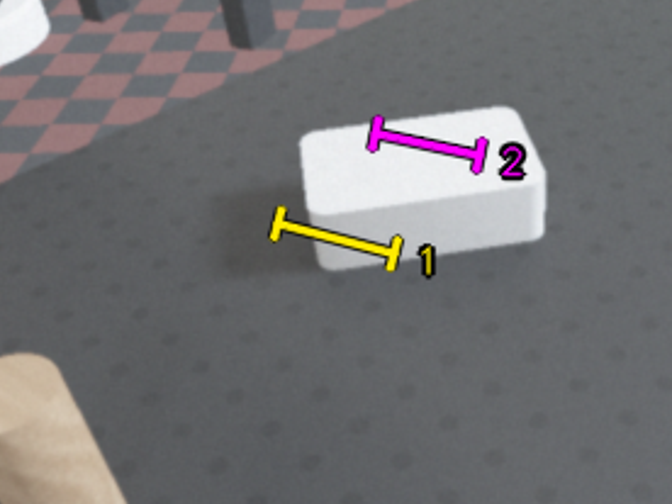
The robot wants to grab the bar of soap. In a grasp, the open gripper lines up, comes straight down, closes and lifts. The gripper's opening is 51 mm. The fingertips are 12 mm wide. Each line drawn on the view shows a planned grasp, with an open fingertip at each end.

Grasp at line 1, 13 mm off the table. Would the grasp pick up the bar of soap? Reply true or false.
false
